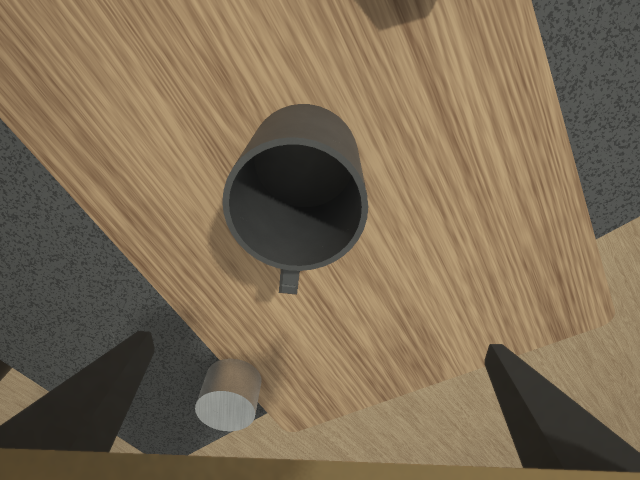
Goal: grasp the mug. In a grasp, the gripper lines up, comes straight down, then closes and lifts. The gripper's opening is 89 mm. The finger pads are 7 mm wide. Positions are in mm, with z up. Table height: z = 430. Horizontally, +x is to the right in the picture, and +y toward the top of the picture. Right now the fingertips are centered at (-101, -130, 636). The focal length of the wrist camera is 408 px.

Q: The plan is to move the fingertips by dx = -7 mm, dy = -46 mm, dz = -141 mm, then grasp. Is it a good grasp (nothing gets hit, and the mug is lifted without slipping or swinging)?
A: Yes.

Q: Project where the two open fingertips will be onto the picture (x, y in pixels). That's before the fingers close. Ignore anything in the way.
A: (242, 238) and (384, 243)

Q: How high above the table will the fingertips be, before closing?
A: 65 mm

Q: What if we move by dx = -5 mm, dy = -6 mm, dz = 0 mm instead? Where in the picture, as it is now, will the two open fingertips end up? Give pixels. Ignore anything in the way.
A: (140, 357) and (464, 369)

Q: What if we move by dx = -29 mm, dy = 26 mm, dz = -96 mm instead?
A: (158, 143) and (359, 150)
